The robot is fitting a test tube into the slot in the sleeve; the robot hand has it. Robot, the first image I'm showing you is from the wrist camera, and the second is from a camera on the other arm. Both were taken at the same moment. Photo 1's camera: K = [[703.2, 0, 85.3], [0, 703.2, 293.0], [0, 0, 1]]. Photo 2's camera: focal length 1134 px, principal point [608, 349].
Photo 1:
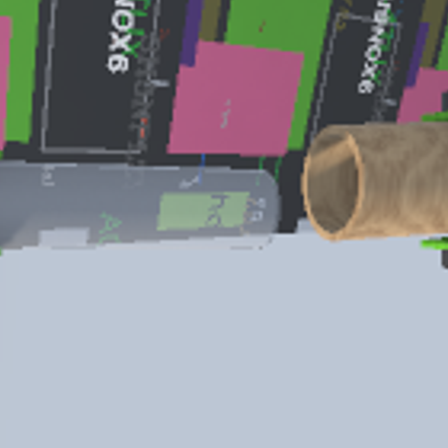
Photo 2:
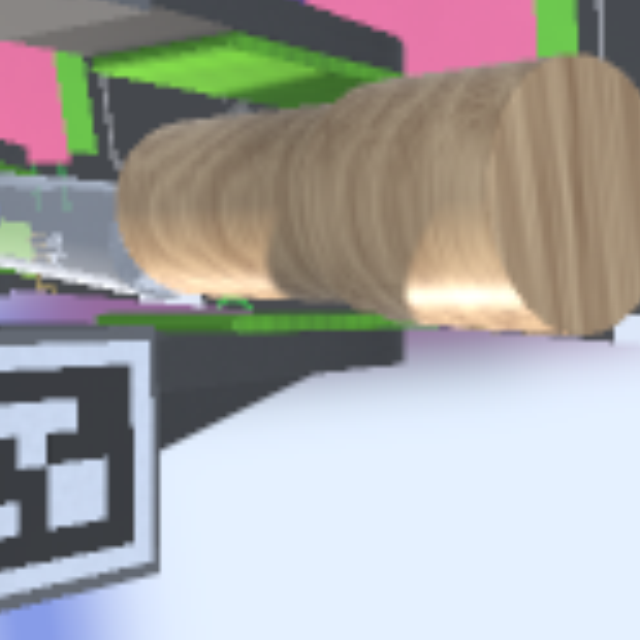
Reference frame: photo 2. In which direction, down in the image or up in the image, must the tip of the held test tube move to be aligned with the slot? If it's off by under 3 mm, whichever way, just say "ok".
up
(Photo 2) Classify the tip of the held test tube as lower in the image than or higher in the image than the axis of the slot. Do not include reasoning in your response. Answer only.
lower
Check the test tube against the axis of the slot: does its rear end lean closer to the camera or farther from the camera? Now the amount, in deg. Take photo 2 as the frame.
1° farther
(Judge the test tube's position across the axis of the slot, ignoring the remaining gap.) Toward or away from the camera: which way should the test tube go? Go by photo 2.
Toward the camera
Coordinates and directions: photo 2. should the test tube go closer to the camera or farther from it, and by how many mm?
closer to the camera, 2.3 mm
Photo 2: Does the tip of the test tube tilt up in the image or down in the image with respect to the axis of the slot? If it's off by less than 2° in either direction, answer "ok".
down
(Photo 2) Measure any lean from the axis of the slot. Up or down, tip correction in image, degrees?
Up 4°
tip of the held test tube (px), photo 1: [264, 210]
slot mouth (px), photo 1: [330, 184]
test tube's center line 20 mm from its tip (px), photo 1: [147, 208]
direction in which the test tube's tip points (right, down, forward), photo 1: [0.98, 0.00, 0.18]
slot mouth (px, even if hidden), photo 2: [198, 208]
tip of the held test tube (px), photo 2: [168, 244]
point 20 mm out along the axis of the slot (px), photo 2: [108, 211]
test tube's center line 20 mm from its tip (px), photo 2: [88, 232]
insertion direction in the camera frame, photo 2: [0.77, 0.06, -0.63]
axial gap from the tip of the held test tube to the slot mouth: 10.7 mm
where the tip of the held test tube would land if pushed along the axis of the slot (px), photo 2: [219, 244]
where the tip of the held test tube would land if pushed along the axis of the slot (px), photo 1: [322, 206]
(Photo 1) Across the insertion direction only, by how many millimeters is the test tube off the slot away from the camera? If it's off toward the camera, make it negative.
+2.7 mm
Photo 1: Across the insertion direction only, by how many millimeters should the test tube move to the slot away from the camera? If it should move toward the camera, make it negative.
-2.7 mm
